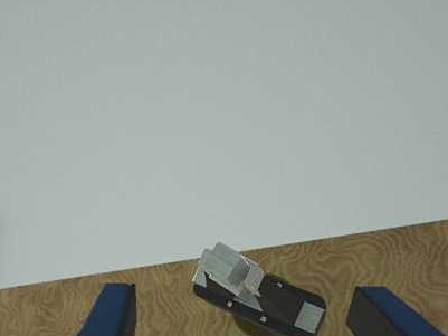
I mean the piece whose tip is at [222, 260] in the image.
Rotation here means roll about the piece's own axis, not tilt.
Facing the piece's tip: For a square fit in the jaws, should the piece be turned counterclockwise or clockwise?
Counterclockwise
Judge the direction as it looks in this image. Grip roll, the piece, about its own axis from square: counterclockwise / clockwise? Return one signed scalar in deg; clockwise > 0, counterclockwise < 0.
9
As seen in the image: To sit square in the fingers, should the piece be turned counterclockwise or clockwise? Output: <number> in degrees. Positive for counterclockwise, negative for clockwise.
9
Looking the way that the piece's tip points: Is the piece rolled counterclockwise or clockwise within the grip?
Counterclockwise
